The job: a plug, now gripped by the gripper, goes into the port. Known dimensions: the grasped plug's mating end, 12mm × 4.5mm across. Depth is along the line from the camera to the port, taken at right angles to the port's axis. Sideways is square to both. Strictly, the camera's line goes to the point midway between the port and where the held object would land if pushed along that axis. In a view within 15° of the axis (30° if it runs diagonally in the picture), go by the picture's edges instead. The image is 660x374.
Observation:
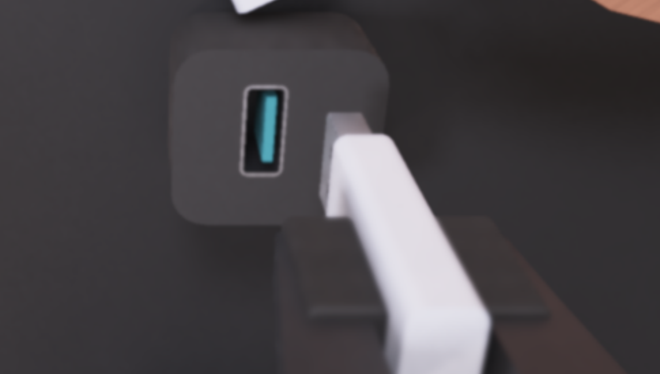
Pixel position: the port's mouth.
(263, 131)
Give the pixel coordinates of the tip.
(340, 154)
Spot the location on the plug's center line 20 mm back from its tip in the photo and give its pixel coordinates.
(370, 225)
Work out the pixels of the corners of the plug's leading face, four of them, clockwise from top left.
(327, 111), (362, 111), (352, 195), (319, 195)
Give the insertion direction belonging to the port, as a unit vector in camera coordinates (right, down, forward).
[0.00, -0.48, 0.88]
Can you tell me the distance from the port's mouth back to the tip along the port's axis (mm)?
9.0
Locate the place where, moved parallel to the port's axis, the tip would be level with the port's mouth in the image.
(329, 128)
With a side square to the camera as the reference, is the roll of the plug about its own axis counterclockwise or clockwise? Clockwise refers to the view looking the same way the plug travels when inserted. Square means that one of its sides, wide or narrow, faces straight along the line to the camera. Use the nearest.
clockwise
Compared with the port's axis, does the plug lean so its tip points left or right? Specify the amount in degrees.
0.0°
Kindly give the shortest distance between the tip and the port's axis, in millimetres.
9.1
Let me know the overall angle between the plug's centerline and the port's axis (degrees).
0.0
